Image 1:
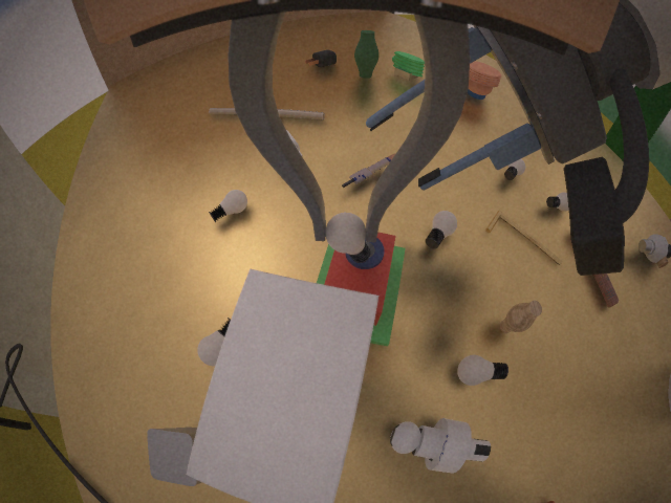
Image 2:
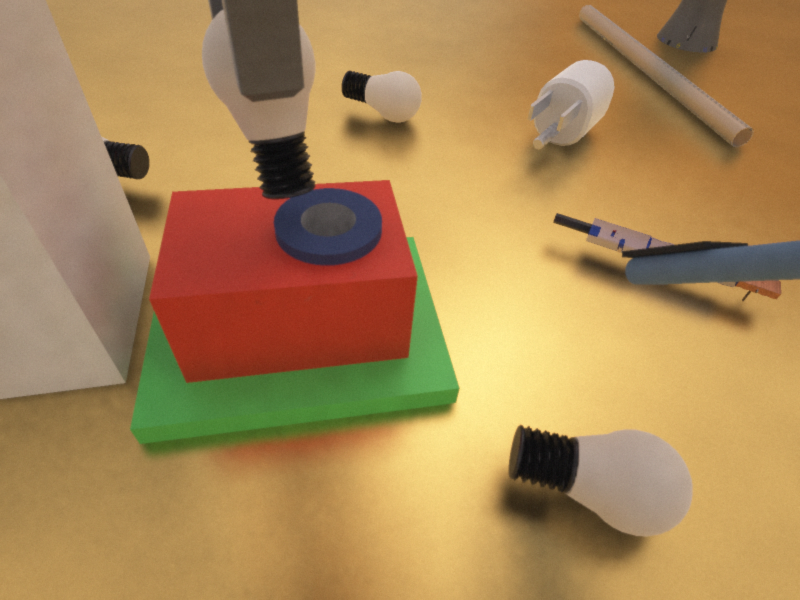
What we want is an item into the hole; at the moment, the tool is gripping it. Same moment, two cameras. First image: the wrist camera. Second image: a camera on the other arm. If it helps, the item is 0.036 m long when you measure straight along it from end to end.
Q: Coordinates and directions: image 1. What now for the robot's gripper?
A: Tilt the item's tail end 21° to the right and 5° away from the viewer, pivoting on its lower end. Move the item 1.7 mm to the right and 7.8 mm away from the viewer. Then guide it straight in.
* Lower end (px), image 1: (361, 254)
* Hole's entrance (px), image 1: (364, 249)
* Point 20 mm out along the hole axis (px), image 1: (367, 231)
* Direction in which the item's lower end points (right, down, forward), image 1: [0.37, 0.45, 0.81]
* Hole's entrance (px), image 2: (328, 219)
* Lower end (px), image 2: (289, 191)
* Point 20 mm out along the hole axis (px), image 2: (323, 137)
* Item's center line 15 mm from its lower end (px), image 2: (272, 118)
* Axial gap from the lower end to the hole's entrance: 7.2 mm
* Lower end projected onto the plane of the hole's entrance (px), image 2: (292, 218)
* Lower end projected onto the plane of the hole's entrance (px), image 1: (360, 260)
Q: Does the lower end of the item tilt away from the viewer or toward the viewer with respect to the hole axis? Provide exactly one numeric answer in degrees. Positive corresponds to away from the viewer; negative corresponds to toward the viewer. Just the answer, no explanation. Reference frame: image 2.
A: -21
